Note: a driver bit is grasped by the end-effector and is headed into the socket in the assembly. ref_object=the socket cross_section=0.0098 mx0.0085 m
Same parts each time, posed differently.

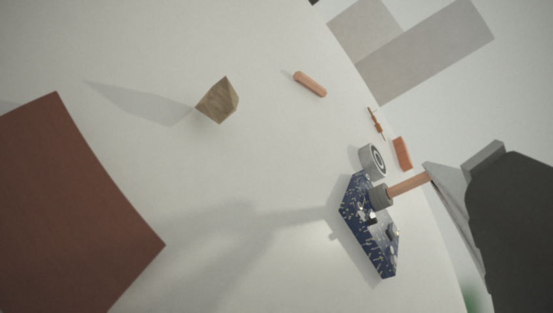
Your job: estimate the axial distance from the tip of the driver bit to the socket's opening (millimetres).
0.2 mm

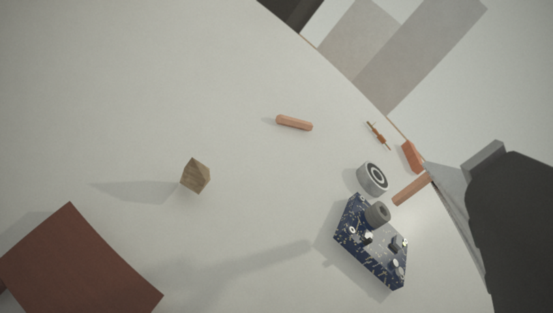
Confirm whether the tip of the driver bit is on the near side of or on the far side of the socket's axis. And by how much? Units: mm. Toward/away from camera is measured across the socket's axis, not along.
Far side, 1.3 mm
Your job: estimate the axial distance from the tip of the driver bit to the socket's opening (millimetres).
11.5 mm

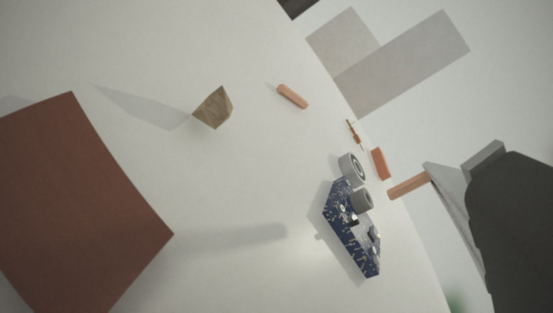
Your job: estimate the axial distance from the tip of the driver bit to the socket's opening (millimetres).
17.9 mm

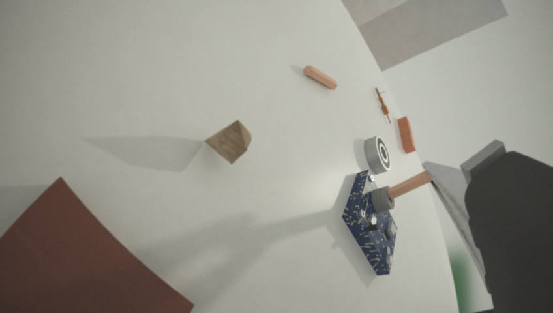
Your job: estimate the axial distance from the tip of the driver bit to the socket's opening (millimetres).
0.9 mm

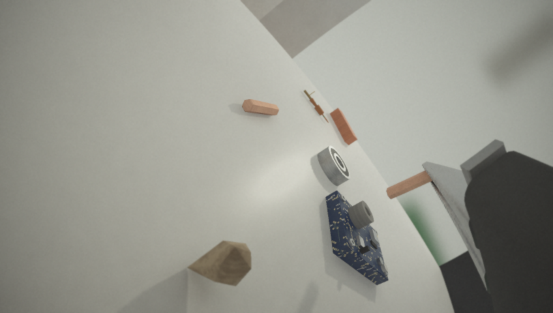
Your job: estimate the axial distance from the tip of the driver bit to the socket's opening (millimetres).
19.7 mm
